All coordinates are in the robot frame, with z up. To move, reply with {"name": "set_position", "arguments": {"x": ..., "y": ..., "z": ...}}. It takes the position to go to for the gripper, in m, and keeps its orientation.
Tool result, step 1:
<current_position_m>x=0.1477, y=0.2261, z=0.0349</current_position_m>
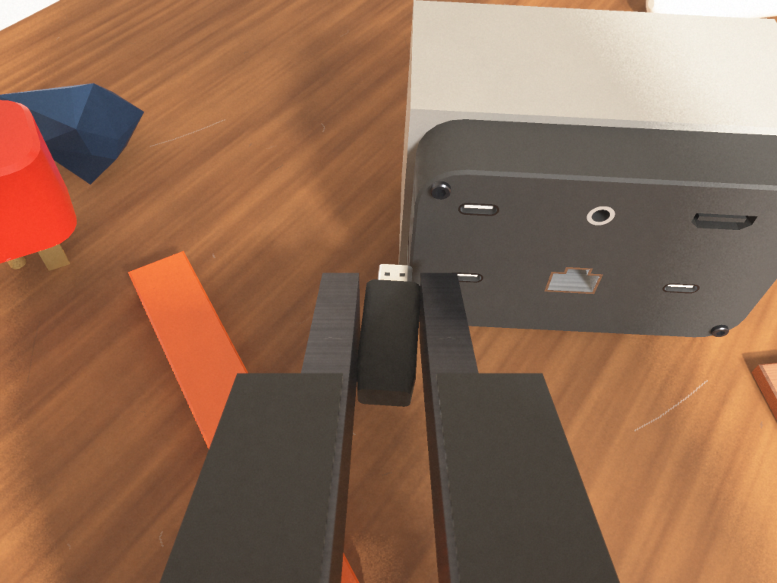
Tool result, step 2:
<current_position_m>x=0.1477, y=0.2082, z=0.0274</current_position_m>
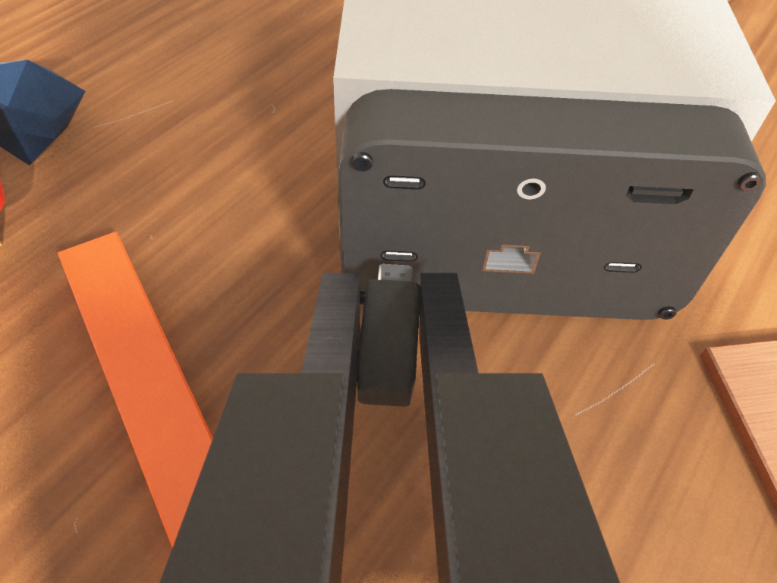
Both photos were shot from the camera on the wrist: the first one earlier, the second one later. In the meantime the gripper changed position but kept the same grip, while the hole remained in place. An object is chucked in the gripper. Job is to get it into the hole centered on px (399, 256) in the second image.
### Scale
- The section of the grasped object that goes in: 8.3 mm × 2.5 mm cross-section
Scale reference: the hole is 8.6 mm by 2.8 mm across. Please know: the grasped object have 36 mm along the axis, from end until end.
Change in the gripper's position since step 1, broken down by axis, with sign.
x=0.0000, y=-0.0179, z=-0.0075

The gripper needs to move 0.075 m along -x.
{"name": "set_position", "arguments": {"x": 0.0727, "y": 0.2082, "z": 0.0274}}
